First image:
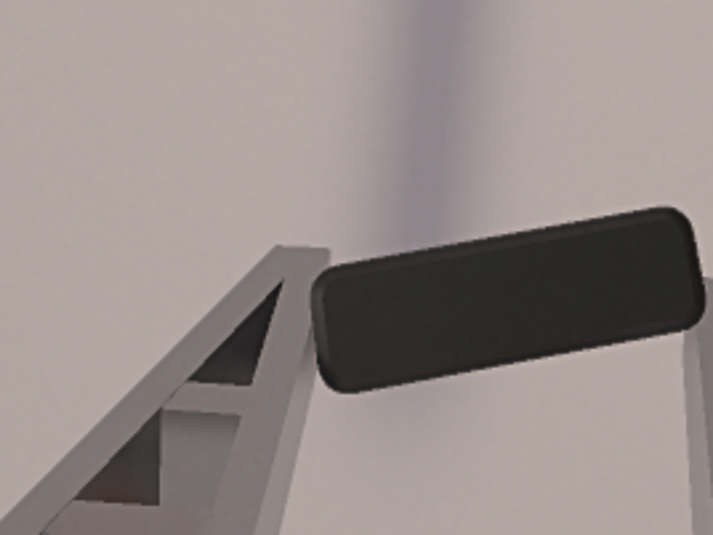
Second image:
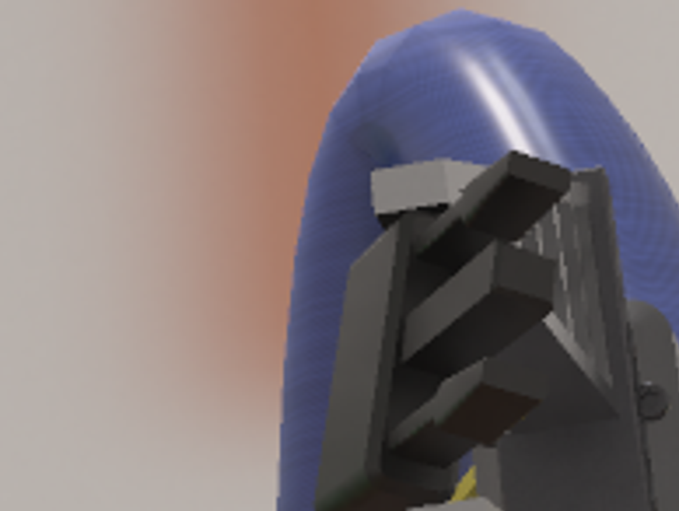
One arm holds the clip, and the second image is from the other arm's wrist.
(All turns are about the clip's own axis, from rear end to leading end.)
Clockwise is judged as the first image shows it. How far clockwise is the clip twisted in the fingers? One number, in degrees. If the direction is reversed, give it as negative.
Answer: -14
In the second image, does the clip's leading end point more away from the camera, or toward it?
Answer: toward
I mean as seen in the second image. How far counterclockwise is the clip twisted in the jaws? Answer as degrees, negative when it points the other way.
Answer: -14
